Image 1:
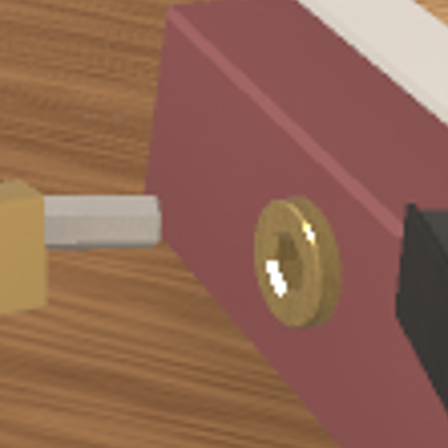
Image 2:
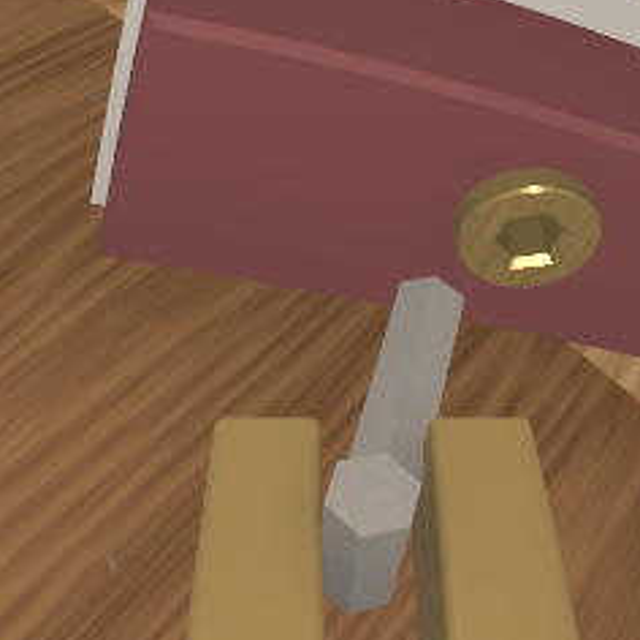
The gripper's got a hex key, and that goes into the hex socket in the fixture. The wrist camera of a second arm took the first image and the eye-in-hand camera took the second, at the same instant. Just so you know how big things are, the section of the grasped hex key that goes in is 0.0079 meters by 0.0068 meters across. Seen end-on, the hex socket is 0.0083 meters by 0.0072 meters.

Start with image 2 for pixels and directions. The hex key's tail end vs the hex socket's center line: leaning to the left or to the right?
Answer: Left
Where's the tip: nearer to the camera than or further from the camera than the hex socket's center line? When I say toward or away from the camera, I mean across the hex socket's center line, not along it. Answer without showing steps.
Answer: Nearer
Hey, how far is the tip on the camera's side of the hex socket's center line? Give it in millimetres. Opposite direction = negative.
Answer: 7.9
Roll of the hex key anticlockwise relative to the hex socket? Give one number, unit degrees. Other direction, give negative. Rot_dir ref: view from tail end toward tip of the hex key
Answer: 15
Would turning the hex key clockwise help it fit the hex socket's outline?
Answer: Yes.
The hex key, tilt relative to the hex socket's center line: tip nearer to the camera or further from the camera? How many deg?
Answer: Further, 7 deg
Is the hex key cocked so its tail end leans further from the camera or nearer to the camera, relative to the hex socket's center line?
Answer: Nearer
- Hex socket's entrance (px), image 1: [284, 264]
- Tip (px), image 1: [157, 221]
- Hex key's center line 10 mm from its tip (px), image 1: [87, 222]
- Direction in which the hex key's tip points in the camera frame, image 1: [1.00, -0.01, 0.08]
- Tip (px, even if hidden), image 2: [430, 298]
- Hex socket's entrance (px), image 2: [530, 242]
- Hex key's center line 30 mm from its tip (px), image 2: [364, 546]
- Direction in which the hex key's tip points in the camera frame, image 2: [0.28, -0.80, 0.53]
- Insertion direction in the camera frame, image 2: [0.00, -0.86, 0.51]
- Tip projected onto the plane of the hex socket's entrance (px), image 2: [420, 213]
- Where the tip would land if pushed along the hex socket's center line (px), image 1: [235, 209]
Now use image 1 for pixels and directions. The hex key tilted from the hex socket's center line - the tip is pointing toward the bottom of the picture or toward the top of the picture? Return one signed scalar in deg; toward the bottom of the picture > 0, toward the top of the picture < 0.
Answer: 8
